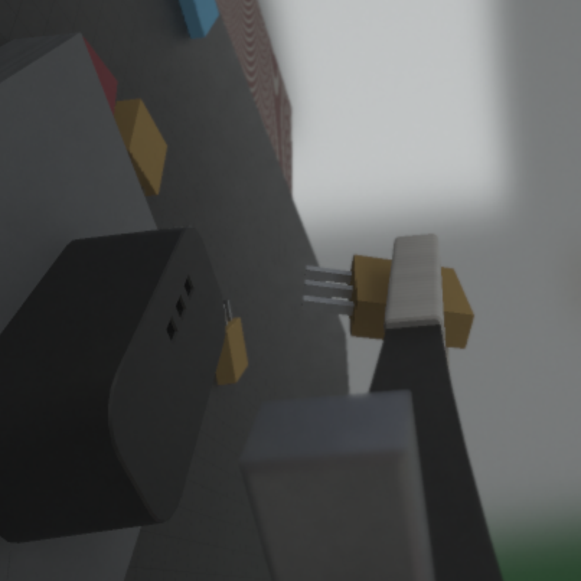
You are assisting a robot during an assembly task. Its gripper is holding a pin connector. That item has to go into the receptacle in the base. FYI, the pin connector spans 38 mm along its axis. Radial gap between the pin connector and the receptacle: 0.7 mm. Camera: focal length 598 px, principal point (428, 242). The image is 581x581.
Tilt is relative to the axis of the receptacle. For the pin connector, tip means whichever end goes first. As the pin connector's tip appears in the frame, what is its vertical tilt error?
Tip tilted up
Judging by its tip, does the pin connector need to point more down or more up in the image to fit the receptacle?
down
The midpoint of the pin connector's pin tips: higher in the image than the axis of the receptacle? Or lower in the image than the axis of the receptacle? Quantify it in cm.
Higher, 0.14 cm
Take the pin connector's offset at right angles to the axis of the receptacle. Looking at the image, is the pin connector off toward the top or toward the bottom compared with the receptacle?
It's off toward the top of the image.
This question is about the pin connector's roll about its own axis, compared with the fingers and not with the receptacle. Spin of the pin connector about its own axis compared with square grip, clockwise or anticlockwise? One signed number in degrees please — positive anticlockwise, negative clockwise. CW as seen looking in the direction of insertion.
1
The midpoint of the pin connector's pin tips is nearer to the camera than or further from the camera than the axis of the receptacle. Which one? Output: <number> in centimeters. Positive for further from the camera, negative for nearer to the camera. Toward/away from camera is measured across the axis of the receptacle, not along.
-0.17
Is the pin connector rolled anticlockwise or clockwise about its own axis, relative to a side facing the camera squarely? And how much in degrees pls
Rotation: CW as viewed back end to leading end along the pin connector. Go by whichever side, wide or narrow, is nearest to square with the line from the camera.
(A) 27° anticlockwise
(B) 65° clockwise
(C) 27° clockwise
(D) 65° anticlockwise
A
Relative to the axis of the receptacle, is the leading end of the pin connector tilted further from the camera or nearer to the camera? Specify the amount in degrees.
Nearer, 11°
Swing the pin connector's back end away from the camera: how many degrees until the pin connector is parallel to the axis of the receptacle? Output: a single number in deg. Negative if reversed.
-11
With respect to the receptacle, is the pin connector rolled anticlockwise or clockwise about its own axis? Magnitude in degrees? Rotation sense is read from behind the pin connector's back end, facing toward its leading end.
Clockwise, 10°
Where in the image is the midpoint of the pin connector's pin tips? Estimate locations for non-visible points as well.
(304, 286)
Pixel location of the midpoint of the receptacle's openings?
(181, 307)
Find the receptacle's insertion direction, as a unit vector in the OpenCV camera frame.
[-0.99, 0.12, -0.04]
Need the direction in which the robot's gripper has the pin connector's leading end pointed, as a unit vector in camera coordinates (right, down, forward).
[-0.97, -0.14, -0.21]
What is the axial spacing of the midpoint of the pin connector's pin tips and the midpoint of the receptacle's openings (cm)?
2.93 cm
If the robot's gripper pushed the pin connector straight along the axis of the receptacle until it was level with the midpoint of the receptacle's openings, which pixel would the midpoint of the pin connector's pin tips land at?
(177, 302)
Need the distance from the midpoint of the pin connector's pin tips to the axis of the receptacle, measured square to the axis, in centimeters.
0.22 cm
